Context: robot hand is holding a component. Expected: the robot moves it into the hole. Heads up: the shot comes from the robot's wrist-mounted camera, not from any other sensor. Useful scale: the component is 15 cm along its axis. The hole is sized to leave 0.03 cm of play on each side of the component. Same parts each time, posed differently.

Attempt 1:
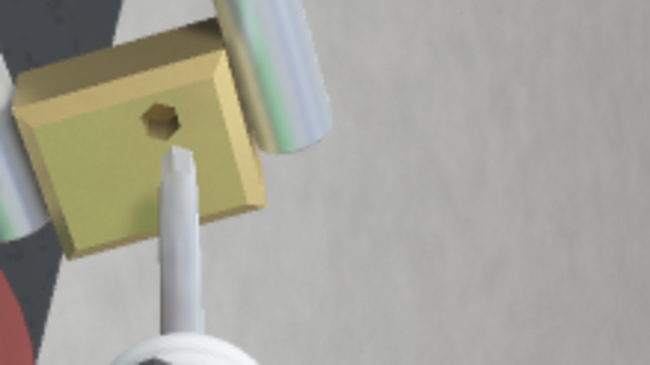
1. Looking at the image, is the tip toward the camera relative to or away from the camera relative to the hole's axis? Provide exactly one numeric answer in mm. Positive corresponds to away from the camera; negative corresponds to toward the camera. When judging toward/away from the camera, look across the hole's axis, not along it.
1.4

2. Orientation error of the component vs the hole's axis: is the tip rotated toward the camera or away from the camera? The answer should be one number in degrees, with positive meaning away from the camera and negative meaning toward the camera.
3
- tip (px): (177, 162)

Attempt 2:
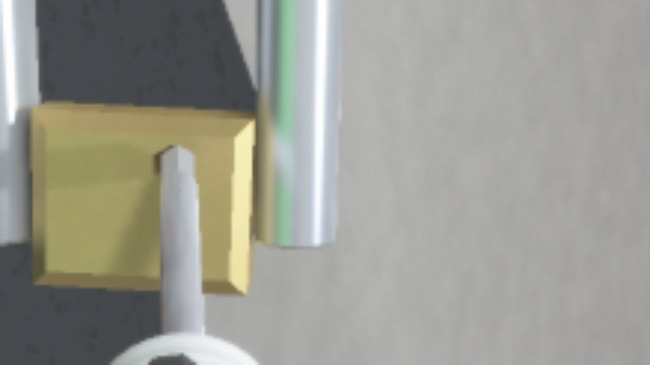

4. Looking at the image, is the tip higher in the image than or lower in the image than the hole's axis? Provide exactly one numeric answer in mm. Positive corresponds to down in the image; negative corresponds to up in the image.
-0.9

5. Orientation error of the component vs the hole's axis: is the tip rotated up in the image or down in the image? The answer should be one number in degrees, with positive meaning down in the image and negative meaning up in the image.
-14
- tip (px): (178, 162)

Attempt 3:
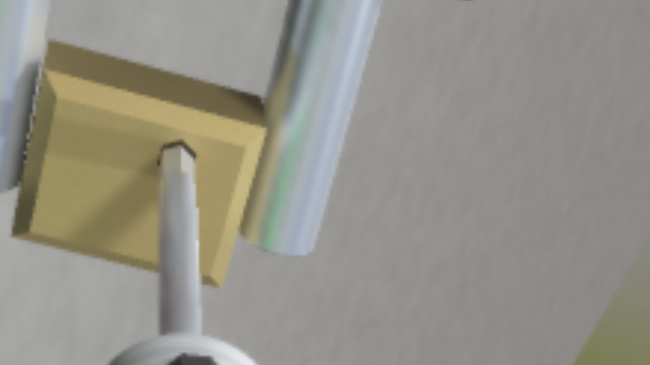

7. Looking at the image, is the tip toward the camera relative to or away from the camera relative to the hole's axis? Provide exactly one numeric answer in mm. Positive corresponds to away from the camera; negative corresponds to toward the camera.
0.3

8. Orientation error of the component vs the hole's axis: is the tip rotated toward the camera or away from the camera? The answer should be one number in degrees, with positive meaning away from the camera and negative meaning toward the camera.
0
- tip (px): (176, 162)

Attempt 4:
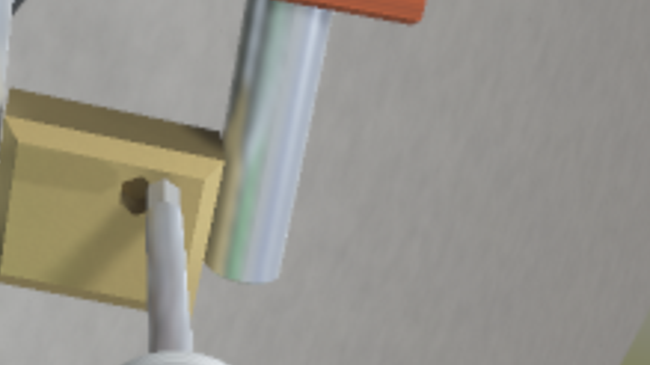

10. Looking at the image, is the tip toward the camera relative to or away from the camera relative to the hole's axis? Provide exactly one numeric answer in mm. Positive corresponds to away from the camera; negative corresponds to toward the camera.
-1.4

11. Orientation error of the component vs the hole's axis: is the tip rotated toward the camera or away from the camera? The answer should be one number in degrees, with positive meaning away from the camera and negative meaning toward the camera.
0
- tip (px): (162, 195)

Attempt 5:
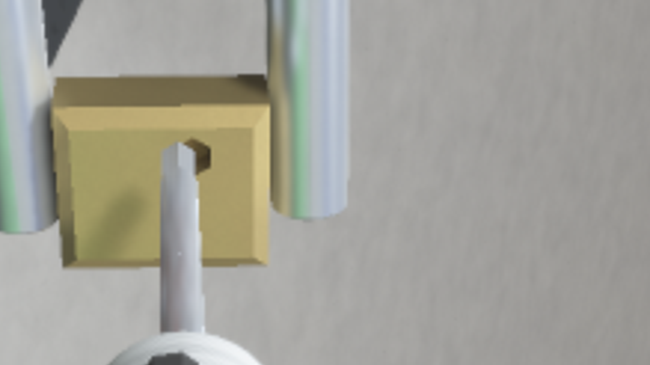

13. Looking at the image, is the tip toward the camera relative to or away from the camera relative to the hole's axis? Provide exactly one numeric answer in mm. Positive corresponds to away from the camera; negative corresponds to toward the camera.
-3.9

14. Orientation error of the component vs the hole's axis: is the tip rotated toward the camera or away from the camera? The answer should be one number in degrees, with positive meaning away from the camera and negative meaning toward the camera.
0
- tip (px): (177, 158)

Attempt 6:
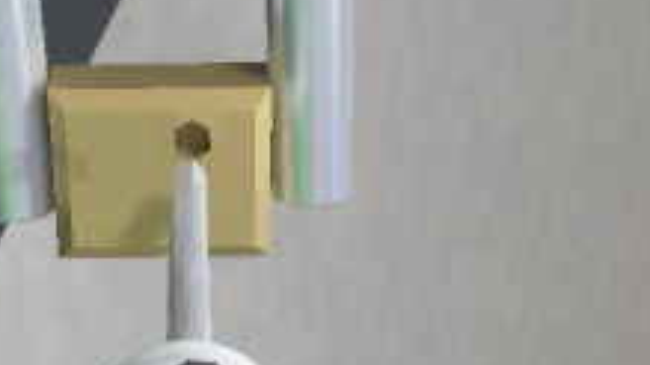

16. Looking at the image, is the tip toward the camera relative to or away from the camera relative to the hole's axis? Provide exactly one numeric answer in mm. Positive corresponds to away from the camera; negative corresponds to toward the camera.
2.8

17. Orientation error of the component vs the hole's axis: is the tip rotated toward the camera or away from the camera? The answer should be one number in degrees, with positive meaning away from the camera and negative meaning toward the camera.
-2
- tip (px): (187, 175)

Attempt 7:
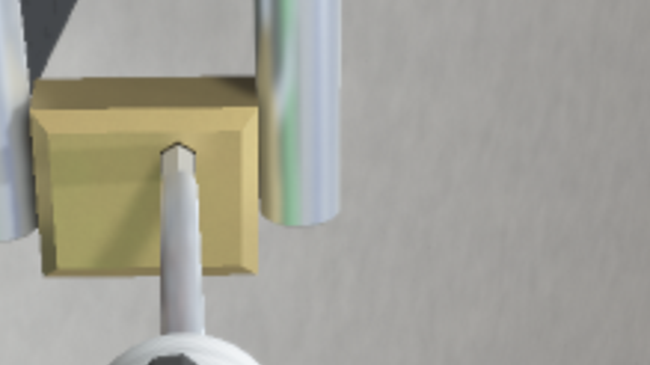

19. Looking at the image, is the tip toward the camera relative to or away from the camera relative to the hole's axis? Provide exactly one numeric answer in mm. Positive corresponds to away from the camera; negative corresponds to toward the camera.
0.0

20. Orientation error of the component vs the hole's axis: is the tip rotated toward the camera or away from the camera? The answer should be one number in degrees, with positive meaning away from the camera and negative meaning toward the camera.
0
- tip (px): (178, 162)

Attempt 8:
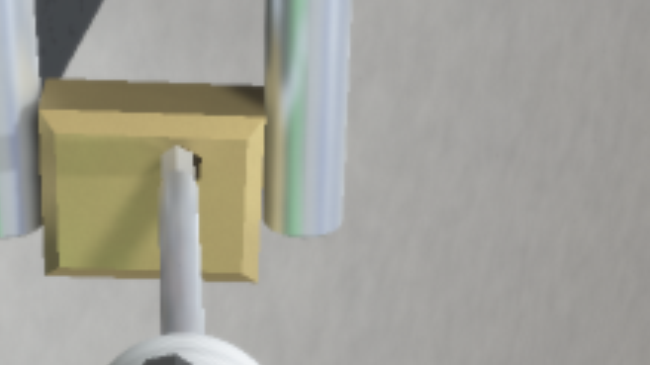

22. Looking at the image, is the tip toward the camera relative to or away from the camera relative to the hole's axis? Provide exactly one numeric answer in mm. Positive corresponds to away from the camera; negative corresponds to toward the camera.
-1.3
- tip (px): (177, 162)
